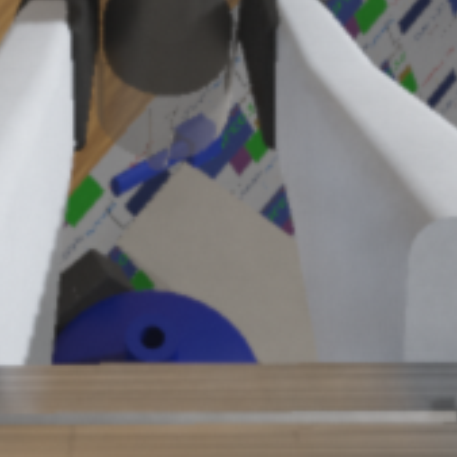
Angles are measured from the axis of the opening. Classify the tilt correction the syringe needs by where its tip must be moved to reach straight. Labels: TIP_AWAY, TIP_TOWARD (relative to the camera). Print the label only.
TIP_TOWARD
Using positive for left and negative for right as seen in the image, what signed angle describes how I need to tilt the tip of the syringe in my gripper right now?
-2°
